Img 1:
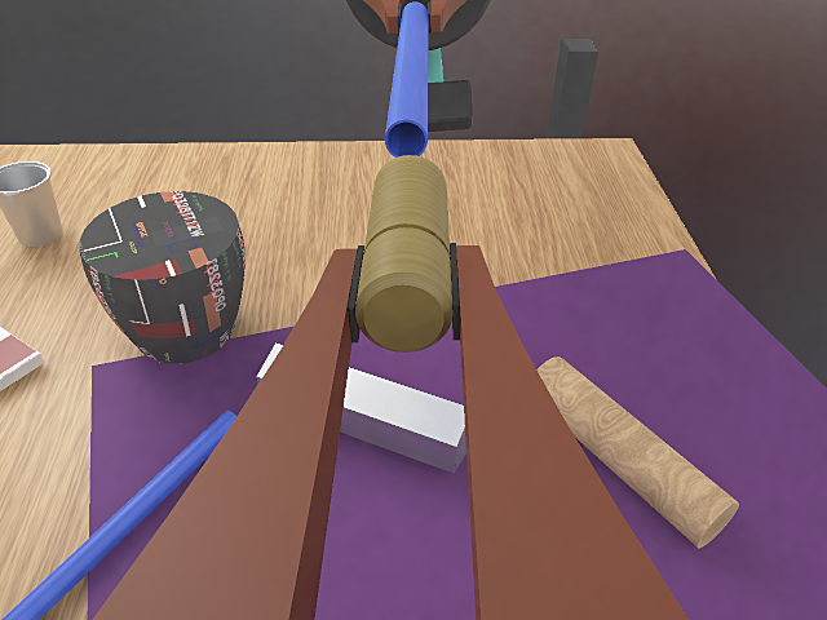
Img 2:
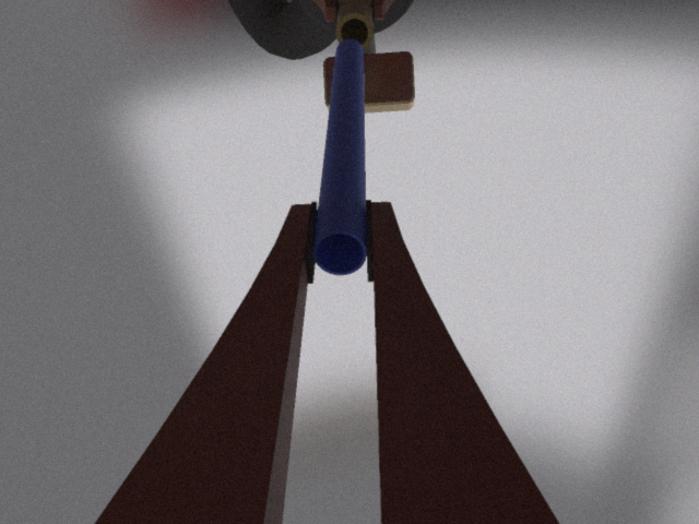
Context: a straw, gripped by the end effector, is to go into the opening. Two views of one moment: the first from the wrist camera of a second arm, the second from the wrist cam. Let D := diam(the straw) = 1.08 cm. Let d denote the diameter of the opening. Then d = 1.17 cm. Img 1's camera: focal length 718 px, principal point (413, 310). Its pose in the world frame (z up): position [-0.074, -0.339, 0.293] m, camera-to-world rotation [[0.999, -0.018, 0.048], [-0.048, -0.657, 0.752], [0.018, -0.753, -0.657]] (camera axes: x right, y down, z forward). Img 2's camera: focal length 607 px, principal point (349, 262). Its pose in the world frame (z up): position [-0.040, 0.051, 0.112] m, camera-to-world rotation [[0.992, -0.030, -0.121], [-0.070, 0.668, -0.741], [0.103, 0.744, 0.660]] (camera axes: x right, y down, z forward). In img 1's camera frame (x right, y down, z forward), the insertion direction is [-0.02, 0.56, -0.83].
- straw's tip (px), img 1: (406, 140)
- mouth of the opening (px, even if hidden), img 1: (410, 189)
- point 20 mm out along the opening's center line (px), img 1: (412, 154)
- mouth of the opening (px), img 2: (354, 33)
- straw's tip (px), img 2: (349, 53)
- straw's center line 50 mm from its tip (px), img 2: (347, 98)
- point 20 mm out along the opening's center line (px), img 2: (354, 46)
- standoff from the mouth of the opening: 28.9 mm
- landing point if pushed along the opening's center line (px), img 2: (350, 33)
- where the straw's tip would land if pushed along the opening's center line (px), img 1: (402, 189)

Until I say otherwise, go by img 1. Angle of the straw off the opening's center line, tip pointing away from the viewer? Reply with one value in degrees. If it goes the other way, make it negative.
0

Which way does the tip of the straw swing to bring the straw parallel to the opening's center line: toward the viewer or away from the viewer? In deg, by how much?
0°

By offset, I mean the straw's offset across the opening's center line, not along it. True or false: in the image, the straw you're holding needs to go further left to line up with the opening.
False
